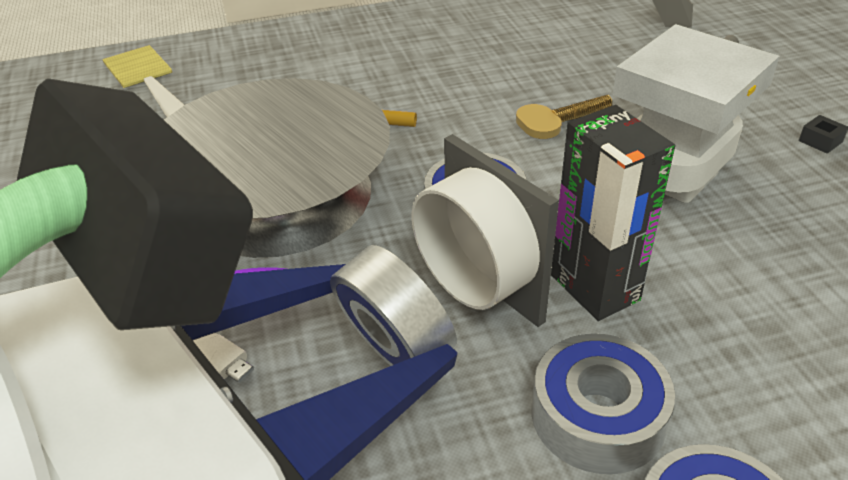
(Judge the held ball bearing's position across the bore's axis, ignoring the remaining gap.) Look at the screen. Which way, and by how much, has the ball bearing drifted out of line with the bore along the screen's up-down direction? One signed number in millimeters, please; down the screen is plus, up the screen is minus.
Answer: +6.4 mm
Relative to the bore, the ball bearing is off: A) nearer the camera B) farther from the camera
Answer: A
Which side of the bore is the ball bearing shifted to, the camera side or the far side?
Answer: The camera side, 4.1 mm.
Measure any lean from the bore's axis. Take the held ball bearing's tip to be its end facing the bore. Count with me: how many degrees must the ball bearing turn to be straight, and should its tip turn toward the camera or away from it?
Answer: 7.4 degrees, away from the camera.
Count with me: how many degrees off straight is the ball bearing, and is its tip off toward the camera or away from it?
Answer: 7.4 degrees, toward the camera.
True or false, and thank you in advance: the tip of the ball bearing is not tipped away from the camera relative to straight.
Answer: True
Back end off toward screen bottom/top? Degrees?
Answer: Toward screen bottom, 9.2°
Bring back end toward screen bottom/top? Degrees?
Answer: Toward screen top, 9.2°
